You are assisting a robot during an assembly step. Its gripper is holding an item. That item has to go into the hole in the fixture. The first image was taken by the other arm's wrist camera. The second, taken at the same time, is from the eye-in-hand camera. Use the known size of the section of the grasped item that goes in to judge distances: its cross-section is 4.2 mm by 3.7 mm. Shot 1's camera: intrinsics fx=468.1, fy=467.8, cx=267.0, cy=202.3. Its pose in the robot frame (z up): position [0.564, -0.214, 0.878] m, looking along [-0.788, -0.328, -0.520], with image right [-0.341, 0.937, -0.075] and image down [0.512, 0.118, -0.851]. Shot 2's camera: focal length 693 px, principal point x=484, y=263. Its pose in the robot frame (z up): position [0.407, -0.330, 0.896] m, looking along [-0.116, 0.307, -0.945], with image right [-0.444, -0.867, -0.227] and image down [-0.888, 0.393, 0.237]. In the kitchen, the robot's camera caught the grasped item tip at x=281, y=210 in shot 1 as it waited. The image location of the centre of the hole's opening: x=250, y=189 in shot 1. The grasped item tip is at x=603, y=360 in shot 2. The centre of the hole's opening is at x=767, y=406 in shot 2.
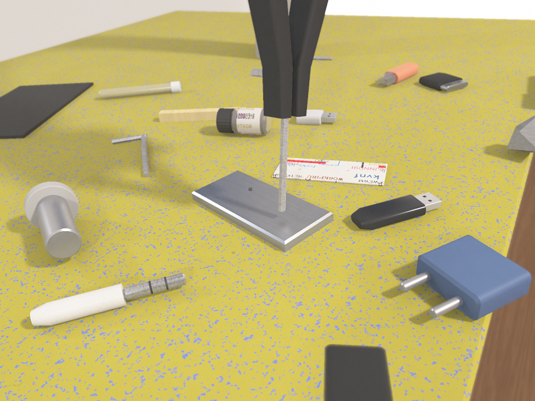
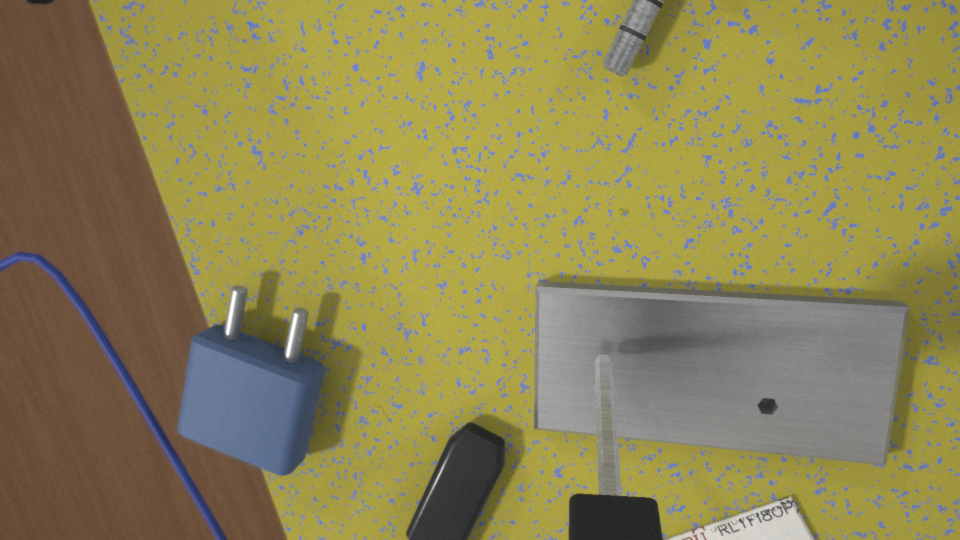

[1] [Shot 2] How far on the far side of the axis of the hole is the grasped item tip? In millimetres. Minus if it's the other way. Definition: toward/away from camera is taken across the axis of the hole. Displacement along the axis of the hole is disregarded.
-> -16.8

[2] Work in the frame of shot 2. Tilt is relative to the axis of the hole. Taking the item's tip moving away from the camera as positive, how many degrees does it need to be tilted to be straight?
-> 14°

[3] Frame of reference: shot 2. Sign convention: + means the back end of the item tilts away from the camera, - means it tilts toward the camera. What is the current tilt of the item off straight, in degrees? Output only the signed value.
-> +14

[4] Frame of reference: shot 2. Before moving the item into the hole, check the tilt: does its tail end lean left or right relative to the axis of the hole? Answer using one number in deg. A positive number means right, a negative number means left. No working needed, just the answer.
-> 4

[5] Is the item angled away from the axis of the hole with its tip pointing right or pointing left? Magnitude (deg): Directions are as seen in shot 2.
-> 4° left

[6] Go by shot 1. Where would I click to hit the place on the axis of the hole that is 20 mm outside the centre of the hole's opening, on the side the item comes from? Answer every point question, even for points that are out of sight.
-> x=247, y=161

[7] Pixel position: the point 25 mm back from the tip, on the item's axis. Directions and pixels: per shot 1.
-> x=283, y=168

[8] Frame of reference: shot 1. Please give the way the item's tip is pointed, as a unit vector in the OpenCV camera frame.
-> [-0.02, 0.95, 0.32]

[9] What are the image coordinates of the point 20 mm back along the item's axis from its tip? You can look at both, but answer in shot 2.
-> x=605, y=413

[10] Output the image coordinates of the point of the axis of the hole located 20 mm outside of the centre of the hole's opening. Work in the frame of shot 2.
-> x=782, y=446

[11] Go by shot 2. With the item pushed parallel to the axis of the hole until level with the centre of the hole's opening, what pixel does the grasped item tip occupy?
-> x=604, y=353

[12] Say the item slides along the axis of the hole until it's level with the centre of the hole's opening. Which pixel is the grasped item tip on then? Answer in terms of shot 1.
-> x=282, y=218

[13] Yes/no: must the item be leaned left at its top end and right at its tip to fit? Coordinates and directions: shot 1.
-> yes

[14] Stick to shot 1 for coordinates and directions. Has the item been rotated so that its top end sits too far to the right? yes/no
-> yes
